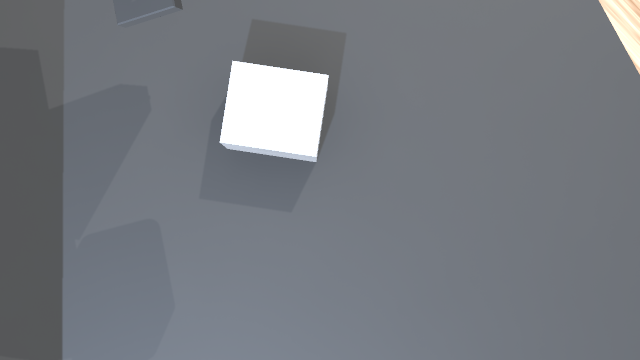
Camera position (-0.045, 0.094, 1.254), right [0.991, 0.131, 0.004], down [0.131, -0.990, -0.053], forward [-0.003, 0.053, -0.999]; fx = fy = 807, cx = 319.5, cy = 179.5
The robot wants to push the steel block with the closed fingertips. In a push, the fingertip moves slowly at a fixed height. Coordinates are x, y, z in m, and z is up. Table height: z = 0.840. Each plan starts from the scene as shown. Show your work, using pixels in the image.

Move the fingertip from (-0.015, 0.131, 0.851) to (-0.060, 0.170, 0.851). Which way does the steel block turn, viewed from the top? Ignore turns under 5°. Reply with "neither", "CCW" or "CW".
Center of mass: (276, 113)
Path: (385, 158) to (307, 69)
Looking along the push, its line passes 0.027 m right of the center of mass.
Pushing on the right turns it counterclockwise.
Answer: CCW

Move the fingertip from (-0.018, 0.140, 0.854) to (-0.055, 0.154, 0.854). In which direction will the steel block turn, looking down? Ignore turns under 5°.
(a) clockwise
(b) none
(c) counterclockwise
Center of mass: (276, 113)
Path: (382, 138) to (313, 101)
Looking along the push, its line passes 0.015 m right of the center of mass.
Pushing on the right turns it counterclockwise.
Answer: c
